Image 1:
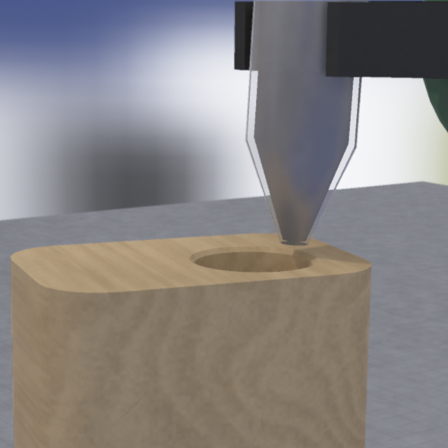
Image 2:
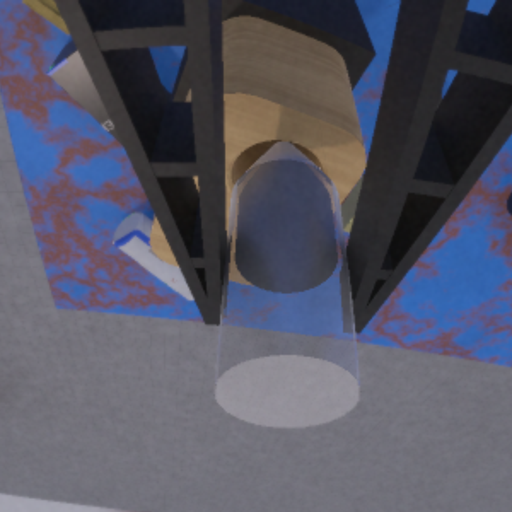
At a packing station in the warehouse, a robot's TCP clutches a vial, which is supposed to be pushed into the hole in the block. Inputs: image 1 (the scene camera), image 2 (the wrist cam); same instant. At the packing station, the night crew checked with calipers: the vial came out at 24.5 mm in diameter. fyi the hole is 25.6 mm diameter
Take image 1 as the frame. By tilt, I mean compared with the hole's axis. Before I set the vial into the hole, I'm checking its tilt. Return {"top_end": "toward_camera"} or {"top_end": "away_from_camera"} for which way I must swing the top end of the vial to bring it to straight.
{"top_end": "toward_camera"}
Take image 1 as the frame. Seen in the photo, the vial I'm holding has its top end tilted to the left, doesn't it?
No
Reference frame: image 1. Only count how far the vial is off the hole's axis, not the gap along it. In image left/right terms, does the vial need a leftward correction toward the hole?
Yes
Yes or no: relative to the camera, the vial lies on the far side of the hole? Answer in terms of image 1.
Yes
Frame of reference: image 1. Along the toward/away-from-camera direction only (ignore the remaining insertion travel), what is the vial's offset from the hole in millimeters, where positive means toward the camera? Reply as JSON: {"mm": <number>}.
{"mm": -8}
